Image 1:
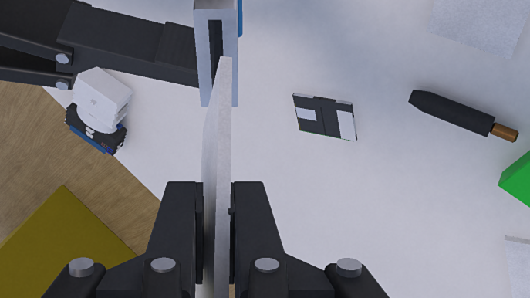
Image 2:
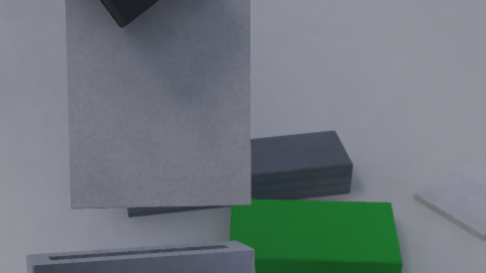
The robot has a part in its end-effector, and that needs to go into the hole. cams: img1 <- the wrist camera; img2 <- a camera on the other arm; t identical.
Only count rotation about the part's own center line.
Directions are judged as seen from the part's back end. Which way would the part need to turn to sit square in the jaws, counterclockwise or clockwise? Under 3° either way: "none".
Counterclockwise

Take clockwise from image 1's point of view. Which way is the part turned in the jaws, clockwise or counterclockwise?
Clockwise

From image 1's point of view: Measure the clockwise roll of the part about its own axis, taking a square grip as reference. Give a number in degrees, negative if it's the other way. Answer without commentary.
8.6
